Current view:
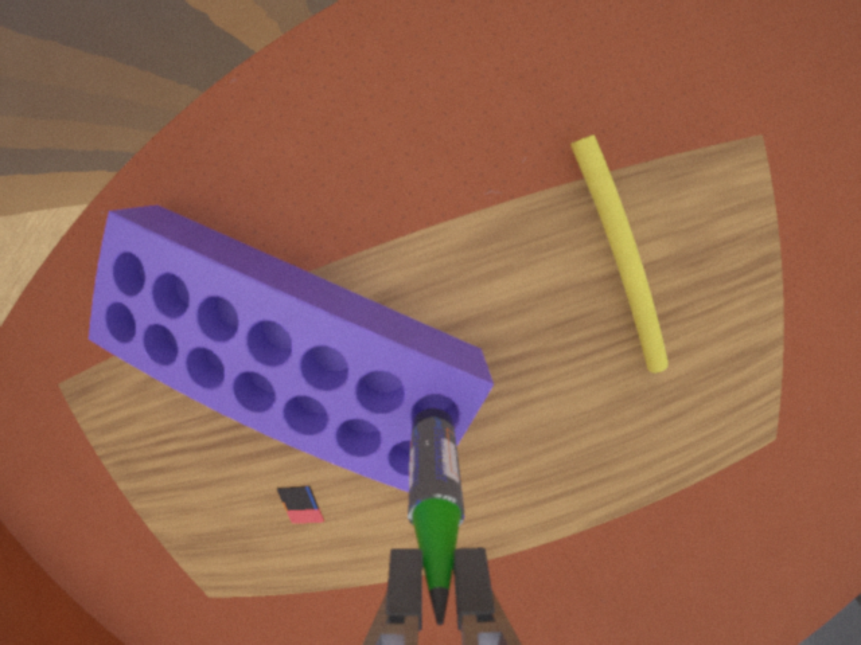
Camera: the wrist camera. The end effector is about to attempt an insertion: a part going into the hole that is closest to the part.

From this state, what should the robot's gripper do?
It's lined up and straight, so push it straight in.
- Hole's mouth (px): (435, 416)
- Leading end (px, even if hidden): (432, 425)
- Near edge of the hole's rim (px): (434, 395)
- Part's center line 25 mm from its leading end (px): (434, 459)
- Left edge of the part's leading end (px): (414, 425)
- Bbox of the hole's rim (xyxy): [411, 395, 459, 436]
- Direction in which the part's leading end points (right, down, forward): [0.00, -0.30, 0.95]
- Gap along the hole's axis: 8.0 mm
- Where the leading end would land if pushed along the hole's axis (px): (432, 415)
